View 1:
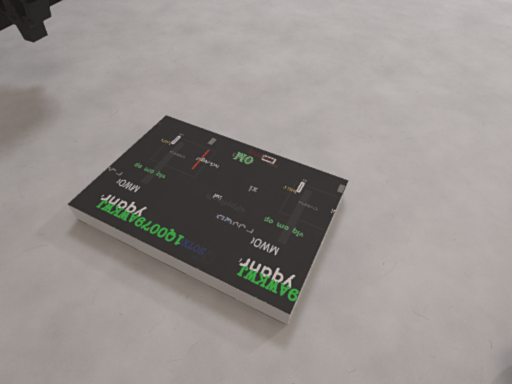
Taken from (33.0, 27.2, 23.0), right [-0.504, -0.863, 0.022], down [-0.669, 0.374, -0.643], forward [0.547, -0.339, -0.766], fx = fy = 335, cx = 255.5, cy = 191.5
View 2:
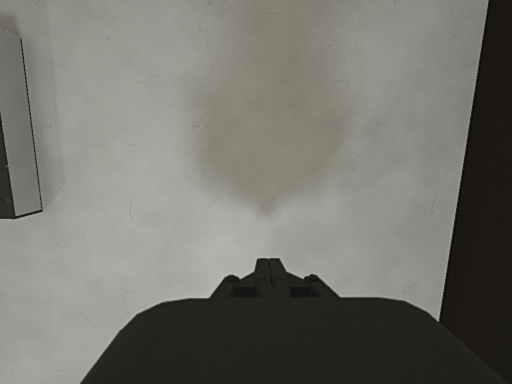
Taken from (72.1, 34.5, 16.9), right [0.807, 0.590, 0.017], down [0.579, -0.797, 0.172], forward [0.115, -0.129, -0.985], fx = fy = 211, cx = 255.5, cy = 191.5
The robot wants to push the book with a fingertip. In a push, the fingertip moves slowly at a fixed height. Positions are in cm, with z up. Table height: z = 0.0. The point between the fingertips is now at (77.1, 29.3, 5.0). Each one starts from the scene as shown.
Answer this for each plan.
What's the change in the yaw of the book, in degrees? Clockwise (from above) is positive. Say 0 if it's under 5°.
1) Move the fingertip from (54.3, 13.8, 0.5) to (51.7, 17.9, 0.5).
0
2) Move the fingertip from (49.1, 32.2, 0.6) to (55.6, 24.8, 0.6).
32
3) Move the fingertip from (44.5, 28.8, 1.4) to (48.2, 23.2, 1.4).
0
